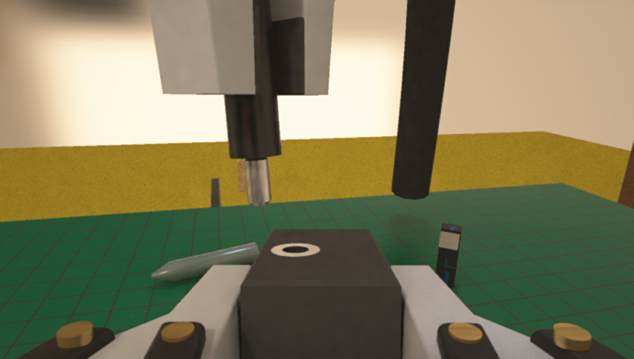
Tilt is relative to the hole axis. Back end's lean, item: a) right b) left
b
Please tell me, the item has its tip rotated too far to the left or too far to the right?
Too far to the right.
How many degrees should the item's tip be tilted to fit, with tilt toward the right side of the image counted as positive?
-3.6°
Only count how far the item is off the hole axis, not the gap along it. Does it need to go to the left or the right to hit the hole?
right
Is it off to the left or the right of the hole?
left
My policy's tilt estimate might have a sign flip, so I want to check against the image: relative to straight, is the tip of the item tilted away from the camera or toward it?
The tip is tilted away from the camera.
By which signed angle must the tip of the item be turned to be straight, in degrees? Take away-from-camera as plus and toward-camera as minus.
-3.5°
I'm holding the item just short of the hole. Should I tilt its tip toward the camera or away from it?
Toward the camera.
